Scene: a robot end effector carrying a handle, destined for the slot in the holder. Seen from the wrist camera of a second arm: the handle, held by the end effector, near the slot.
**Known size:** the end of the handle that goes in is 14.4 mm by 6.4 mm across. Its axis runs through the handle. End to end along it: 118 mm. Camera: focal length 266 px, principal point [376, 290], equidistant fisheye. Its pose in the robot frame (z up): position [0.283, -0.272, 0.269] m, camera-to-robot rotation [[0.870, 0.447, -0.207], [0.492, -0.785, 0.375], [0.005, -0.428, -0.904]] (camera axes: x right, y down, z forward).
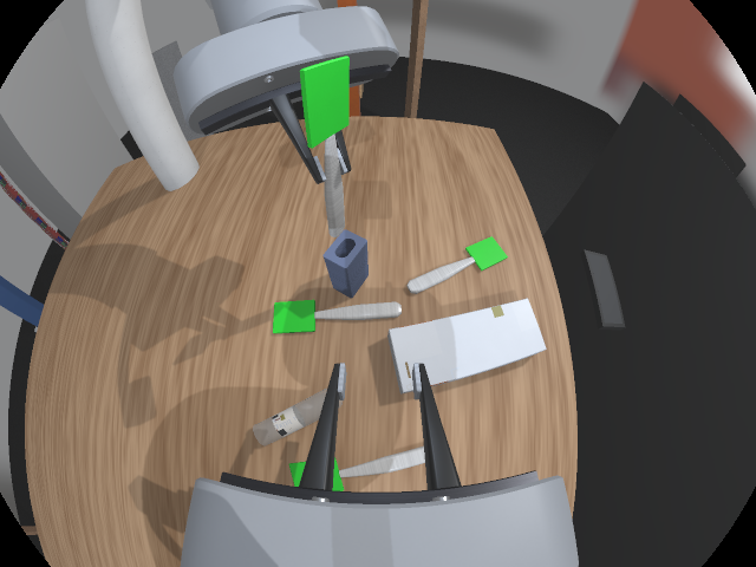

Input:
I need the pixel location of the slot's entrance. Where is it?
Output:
[345, 247]
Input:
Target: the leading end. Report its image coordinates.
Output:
[337, 233]
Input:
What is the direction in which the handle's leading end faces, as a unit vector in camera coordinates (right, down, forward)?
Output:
[-0.05, 0.48, 0.88]
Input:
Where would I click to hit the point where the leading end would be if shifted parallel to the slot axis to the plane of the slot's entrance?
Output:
[340, 248]
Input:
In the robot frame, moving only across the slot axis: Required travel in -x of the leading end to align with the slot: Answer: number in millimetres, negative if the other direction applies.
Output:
-3.0
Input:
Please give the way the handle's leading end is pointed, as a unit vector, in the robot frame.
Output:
[-0.02, -0.07, -1.00]
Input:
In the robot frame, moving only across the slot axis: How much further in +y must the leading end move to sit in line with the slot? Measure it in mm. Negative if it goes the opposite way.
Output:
2.3
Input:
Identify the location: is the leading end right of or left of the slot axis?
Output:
left
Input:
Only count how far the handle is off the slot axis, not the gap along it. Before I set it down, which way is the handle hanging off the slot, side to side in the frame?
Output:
Left
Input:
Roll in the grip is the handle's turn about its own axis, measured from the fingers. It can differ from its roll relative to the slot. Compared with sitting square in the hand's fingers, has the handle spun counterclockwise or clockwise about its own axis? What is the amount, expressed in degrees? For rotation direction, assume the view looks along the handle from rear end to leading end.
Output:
29.0° counterclockwise
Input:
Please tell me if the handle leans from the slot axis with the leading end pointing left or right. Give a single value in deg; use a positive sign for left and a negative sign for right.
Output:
3.5
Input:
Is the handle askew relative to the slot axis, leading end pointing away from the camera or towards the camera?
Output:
towards
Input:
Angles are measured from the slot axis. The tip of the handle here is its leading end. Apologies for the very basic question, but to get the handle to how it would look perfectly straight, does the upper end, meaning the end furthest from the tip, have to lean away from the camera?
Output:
No
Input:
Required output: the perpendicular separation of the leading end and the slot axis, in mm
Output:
3.7
